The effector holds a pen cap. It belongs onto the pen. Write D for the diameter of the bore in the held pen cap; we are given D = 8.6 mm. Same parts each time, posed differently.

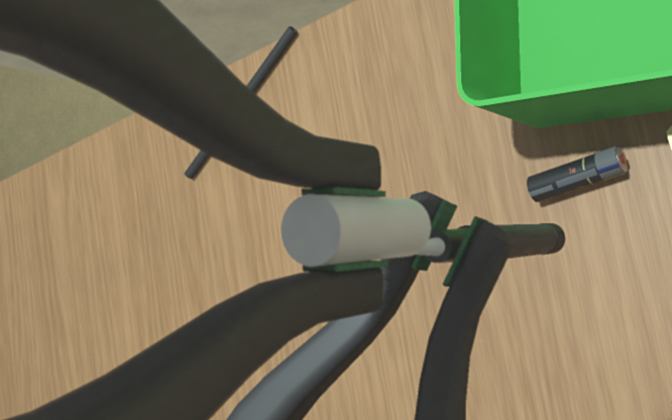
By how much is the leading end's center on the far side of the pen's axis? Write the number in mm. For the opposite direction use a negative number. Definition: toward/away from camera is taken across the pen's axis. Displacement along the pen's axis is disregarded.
0.3

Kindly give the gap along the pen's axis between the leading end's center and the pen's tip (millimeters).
2.4 mm

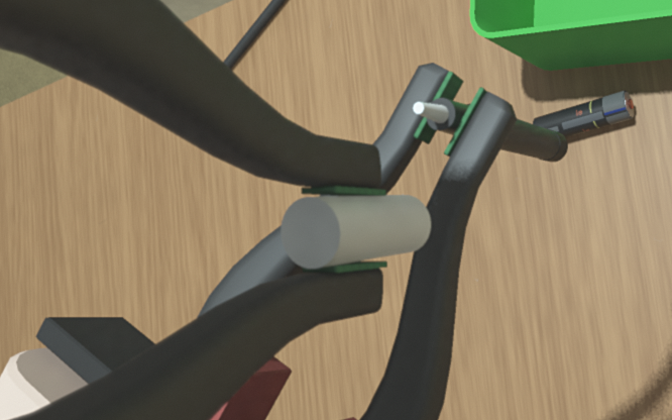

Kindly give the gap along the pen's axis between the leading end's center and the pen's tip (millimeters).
4.4 mm

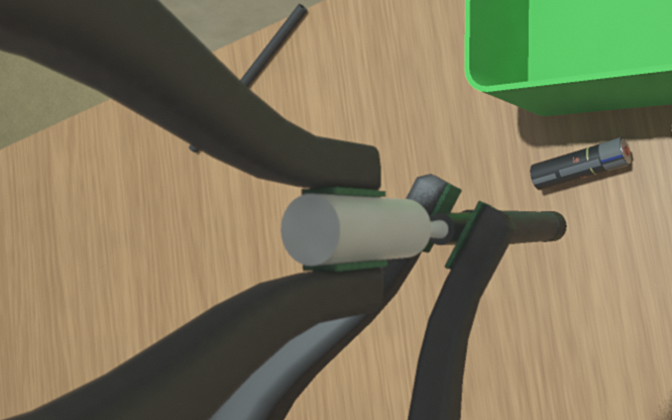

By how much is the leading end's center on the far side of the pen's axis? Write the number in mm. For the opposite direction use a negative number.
0.1

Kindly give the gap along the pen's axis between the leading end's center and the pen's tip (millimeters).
4.6 mm
